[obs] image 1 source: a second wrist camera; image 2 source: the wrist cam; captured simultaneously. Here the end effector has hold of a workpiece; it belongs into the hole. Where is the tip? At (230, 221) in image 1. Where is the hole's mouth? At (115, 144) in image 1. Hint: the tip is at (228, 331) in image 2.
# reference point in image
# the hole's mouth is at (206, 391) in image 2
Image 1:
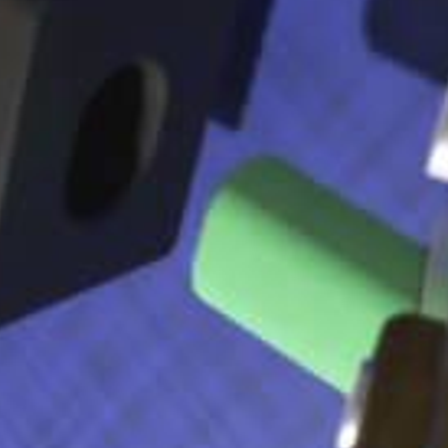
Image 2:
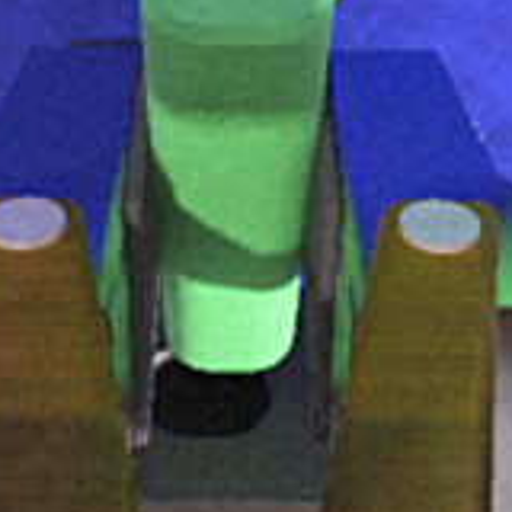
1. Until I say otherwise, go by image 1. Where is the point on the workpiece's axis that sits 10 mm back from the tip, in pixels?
(345, 294)

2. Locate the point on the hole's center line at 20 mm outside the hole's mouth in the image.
(354, 285)

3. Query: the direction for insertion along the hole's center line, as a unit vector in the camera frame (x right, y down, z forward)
[-0.83, -0.48, 0.29]

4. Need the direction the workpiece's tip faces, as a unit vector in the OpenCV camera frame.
[-0.81, -0.49, 0.32]

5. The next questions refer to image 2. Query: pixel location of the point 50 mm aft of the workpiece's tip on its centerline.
(236, 23)

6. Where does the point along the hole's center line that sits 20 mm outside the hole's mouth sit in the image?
(204, 300)

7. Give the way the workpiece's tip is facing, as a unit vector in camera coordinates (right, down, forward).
[-0.01, 0.51, 0.86]

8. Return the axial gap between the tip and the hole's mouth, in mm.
9 mm

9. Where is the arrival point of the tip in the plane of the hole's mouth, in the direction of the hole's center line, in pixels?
(228, 368)

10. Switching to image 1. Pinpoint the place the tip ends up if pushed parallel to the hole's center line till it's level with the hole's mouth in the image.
(131, 162)

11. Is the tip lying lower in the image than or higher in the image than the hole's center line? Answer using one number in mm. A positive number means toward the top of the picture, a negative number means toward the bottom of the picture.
-1

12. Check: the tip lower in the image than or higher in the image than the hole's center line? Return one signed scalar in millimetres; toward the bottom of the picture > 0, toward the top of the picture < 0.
1

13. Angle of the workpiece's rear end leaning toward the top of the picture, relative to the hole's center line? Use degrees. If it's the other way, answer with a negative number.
-1.4

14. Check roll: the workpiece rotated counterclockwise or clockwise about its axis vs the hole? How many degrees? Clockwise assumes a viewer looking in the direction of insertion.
0.0°

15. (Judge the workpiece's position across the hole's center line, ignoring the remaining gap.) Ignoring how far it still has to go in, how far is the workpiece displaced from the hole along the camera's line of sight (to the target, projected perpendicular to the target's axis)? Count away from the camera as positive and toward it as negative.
+3 mm

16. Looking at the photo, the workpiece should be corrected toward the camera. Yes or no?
Yes

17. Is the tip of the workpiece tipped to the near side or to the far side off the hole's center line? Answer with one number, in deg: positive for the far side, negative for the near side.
1.8
